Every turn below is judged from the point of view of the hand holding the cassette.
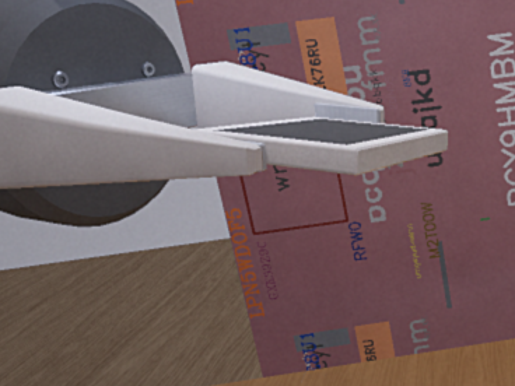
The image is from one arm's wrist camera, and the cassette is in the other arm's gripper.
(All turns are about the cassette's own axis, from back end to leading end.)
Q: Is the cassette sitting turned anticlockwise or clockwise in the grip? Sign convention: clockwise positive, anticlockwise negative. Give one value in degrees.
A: -6
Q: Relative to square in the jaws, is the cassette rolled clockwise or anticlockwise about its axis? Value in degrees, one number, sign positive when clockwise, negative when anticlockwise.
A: -6
